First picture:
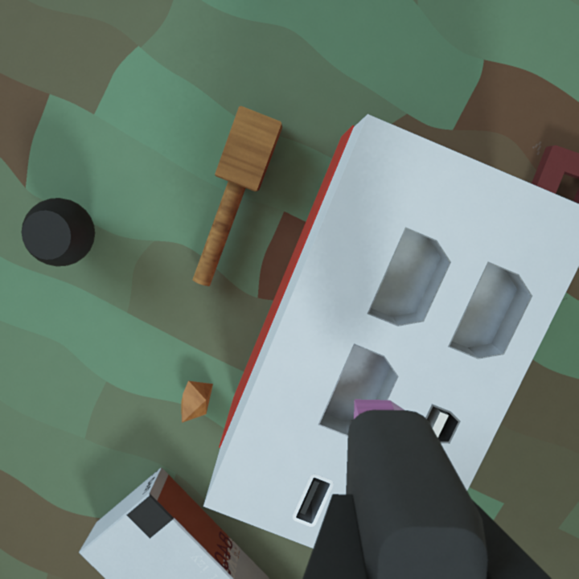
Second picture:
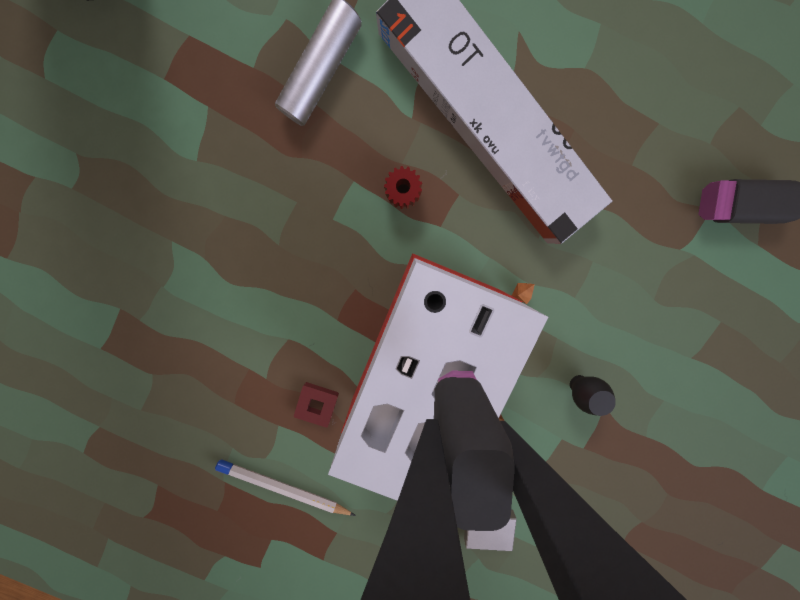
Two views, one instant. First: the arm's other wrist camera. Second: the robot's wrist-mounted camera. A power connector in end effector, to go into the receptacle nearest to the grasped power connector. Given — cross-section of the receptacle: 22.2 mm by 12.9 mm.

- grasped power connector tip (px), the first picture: (381, 448)
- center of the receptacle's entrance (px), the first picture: (360, 394)
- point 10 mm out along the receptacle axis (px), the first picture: (365, 409)
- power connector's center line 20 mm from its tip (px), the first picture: (396, 493)
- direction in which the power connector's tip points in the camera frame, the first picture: [0.01, -0.16, 0.99]
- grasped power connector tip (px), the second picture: (454, 398)
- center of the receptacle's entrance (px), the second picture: (452, 384)
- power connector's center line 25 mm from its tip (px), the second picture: (464, 434)
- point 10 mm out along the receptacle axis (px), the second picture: (455, 393)
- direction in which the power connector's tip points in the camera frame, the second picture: [0.01, -0.18, 0.98]
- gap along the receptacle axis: 22.7 mm
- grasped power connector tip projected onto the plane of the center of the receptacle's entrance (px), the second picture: (447, 375)
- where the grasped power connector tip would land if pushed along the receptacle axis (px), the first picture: (369, 410)

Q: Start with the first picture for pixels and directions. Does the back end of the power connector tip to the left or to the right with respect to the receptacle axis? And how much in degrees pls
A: 0 deg

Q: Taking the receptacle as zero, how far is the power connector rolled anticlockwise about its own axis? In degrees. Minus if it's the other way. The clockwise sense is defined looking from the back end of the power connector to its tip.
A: +21

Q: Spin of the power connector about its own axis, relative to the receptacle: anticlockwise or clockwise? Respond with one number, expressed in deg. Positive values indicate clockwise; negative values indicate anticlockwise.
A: -21

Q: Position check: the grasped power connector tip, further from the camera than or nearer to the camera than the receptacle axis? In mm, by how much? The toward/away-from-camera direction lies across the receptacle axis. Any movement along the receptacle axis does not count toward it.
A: further, 4.5 mm

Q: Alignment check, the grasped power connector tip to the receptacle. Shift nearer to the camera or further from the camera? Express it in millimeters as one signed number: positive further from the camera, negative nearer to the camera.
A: -4.5

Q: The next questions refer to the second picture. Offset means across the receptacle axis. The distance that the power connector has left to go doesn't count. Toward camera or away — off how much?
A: 4.5 mm toward the camera.

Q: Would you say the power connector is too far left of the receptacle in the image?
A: Yes

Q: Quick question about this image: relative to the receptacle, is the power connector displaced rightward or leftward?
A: It's displaced leftward.
